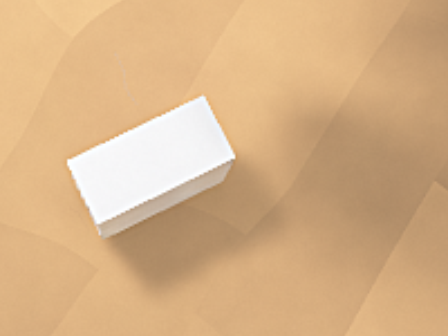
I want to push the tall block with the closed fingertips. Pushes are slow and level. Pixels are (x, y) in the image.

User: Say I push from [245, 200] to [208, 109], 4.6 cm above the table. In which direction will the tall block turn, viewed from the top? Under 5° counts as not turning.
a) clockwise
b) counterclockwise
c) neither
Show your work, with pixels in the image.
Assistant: In the image, it goes mostly up.
The center of mass is at [150, 172]. Projected to the push's height, it's at [150, 167].
The push's line passes right of the center of mass.
Pushing up, right of the center of mass, turns it counterclockwise.
Answer: b
